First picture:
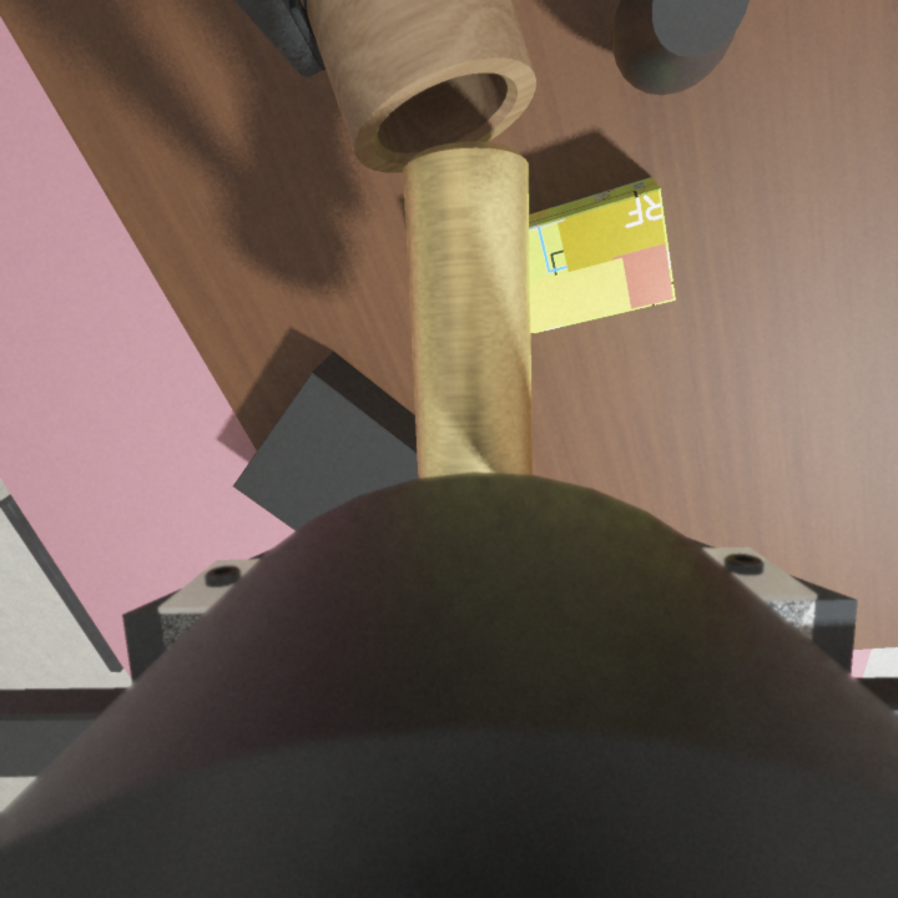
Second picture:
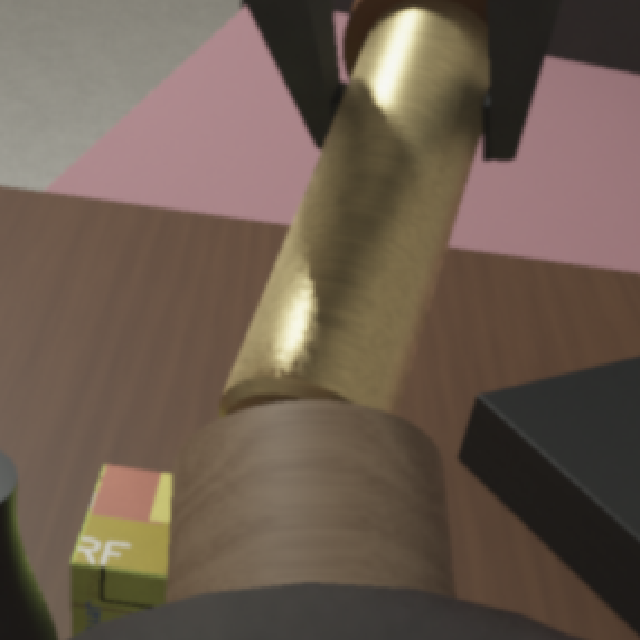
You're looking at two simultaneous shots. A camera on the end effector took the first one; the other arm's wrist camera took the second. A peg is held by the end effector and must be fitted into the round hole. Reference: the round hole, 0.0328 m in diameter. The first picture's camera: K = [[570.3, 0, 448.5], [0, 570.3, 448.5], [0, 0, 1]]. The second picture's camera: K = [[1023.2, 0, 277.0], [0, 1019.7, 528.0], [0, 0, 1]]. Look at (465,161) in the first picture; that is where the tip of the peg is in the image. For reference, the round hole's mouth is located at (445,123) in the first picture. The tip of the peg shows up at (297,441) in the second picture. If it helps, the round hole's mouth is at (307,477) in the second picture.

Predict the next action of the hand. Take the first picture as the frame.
Tilt the peg's back end 17° to the right and 2° nearer to the camera, pivoting on its tip. Shift the peg 2 mm to the left and 3 mm nearer to the camera. Then guide it straight in.
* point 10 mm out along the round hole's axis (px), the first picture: (458,164)
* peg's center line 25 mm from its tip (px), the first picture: (468,267)
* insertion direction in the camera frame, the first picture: [-0.33, -0.94, -0.08]
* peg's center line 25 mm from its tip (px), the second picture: (335,334)
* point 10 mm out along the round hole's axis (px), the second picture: (306,428)
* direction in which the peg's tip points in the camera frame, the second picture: [-0.29, 0.84, -0.45]
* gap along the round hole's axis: 9 mm
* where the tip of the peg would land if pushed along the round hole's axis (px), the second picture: (298,486)
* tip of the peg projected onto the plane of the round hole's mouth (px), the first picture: (453,125)

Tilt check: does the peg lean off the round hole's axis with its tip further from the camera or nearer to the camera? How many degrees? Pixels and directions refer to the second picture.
nearer, 1°

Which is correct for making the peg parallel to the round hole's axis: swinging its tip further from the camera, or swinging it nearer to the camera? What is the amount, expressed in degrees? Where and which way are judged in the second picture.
further, 1°
